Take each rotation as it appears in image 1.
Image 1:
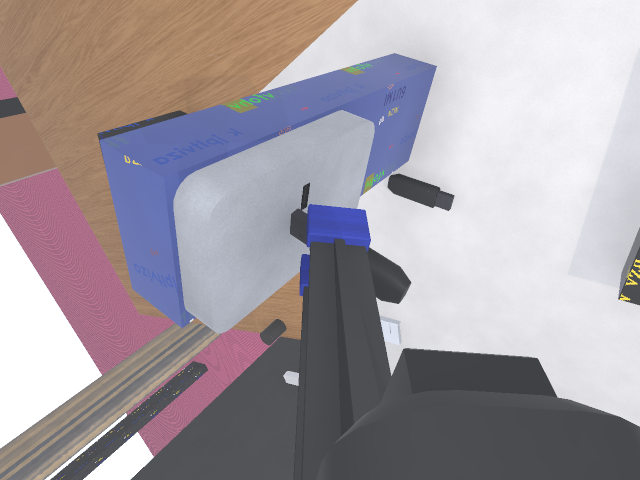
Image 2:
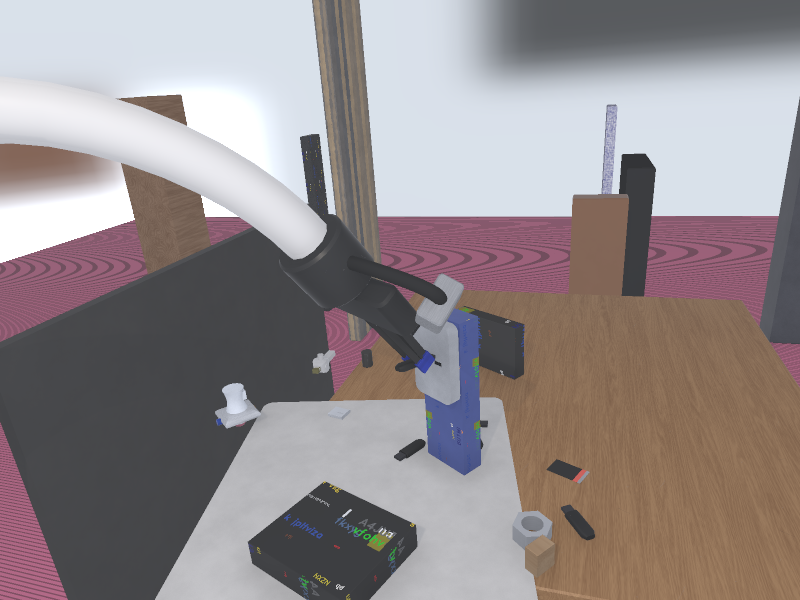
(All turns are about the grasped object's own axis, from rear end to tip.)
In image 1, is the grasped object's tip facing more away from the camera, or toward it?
Away
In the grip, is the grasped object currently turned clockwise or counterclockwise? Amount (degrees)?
Counterclockwise, 10°
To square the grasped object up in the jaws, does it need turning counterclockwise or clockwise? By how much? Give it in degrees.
Clockwise, 10°
